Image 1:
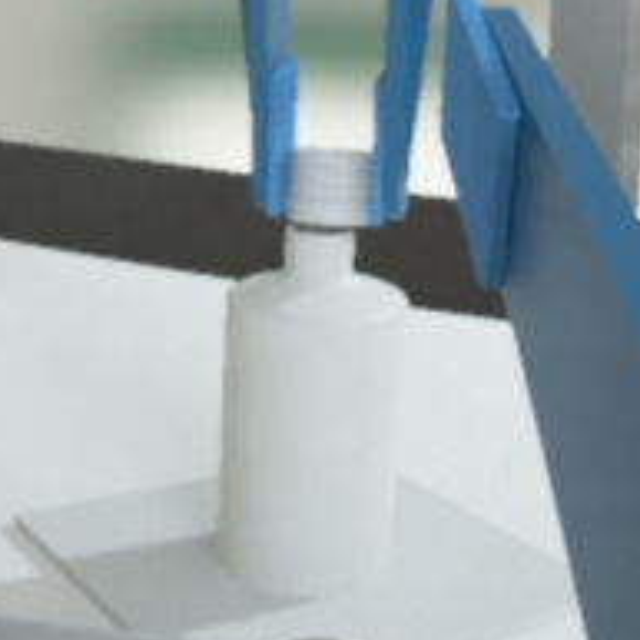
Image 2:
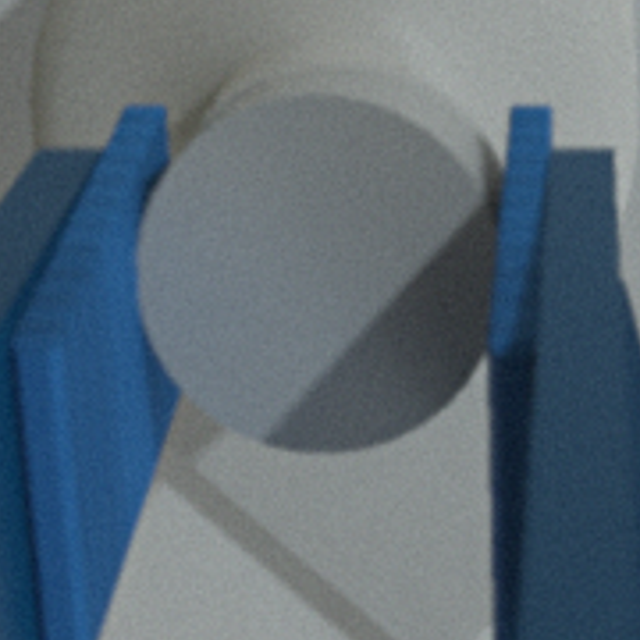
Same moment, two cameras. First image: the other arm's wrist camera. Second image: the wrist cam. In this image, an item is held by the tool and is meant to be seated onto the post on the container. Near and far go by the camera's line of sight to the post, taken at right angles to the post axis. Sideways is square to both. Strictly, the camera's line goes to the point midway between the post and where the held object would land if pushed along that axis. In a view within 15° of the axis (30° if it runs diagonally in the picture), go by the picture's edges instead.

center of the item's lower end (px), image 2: (349, 225)
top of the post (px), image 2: (306, 188)
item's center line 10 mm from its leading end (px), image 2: (329, 259)
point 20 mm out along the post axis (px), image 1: (324, 133)
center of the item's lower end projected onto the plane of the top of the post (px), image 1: (331, 230)

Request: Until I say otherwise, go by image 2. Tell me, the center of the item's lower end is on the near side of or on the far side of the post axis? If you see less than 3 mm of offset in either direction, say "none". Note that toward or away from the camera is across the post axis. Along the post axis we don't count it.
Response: none
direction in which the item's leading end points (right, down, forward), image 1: [-0.06, 1.00, -0.01]
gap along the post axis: 2.2 mm

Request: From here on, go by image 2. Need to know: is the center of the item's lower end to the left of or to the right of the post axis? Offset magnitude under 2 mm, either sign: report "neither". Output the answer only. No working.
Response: right

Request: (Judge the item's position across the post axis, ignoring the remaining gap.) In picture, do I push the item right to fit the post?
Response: No
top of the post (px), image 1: (320, 227)
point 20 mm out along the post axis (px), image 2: (261, 295)

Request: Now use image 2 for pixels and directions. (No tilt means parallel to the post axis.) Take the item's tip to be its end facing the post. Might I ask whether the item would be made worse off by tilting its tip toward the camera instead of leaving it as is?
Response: No

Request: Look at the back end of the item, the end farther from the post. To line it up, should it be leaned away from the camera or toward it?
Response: Away
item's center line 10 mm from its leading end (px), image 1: (334, 172)
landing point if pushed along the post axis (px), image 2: (353, 214)
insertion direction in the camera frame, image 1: [-0.04, 0.99, 0.10]
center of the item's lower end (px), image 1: (331, 220)

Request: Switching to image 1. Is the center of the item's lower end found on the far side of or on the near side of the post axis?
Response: near side

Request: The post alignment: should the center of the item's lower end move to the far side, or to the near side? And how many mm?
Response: far side, 2.1 mm
